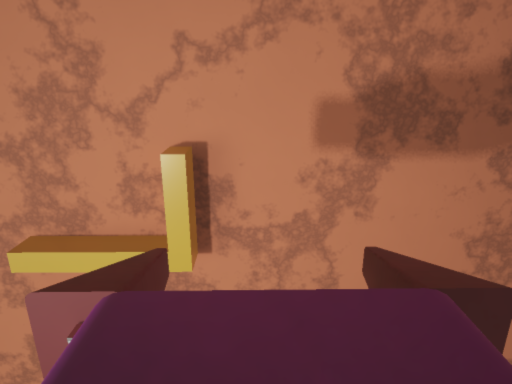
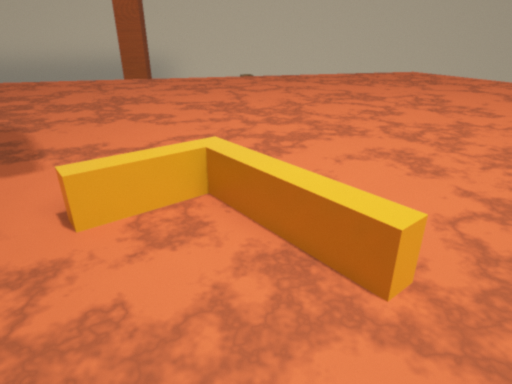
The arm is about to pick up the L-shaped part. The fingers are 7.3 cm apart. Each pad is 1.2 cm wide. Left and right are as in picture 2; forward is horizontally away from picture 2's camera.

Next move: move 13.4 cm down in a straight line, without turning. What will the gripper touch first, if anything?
Nothing
